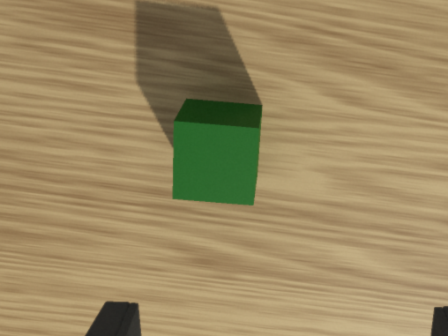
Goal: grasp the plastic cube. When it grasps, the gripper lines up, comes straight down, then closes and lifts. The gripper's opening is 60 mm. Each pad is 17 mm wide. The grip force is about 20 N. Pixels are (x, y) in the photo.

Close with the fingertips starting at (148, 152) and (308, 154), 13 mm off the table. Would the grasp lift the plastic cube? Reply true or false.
true
